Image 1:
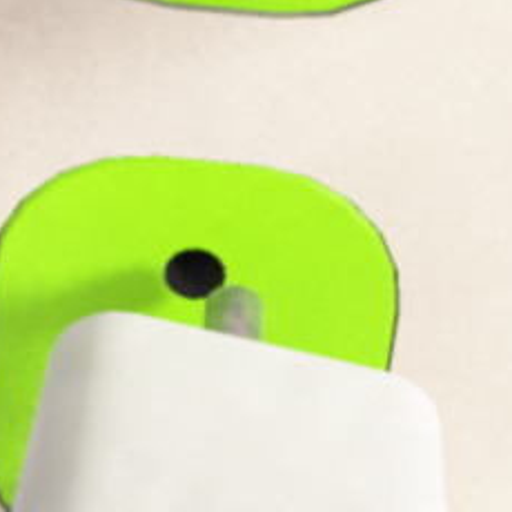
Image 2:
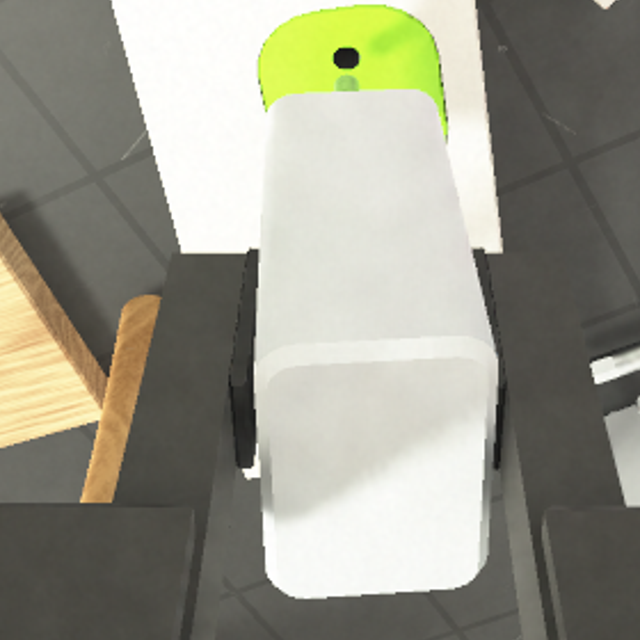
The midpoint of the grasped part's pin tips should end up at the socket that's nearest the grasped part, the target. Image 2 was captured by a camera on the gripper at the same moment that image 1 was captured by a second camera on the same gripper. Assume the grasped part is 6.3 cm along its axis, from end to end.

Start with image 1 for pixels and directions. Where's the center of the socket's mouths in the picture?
(183, 374)
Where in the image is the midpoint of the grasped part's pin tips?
(205, 403)
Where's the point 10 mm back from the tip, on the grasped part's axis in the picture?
(197, 496)
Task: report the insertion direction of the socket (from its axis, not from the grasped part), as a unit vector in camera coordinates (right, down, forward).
[0.05, -0.42, 0.91]
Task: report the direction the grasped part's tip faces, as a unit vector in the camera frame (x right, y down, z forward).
[0.09, -0.43, 0.90]
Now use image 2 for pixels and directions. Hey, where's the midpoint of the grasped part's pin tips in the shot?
(347, 131)
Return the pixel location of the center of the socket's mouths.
(354, 103)
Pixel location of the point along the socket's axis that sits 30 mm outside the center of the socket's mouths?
(359, 228)
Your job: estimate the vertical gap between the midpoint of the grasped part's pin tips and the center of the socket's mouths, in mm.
5 mm
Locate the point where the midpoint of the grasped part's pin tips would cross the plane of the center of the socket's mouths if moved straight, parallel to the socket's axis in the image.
(346, 112)
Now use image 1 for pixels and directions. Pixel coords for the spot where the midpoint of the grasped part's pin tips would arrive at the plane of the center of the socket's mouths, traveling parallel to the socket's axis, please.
(205, 359)
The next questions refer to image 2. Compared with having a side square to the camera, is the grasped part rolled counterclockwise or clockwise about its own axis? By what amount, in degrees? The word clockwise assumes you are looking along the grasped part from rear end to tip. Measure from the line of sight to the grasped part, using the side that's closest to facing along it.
Clockwise, 3 degrees
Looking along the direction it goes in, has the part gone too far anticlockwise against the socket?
No
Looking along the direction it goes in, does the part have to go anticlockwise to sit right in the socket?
Yes
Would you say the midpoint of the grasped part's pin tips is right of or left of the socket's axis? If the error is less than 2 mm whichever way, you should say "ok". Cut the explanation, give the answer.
ok
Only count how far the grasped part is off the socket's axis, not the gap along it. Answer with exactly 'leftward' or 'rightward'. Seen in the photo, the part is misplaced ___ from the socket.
leftward
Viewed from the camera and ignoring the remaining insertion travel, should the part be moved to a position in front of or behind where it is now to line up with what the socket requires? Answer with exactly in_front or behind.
in_front
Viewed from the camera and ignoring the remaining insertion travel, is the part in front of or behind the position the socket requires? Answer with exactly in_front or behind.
behind
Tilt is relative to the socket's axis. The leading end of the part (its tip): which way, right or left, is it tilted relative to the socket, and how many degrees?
Left, 2°
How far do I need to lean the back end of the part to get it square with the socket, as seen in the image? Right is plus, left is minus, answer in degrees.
-2°
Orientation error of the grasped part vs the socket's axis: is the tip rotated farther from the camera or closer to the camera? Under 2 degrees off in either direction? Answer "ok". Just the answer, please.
ok
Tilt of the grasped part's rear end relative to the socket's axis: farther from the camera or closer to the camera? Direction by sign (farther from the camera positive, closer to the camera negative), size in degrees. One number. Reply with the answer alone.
-1
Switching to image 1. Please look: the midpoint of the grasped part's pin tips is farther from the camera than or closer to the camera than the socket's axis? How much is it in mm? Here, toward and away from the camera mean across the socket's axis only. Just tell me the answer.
Closer, 1 mm
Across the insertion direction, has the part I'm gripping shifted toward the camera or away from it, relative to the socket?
It has shifted toward the camera.
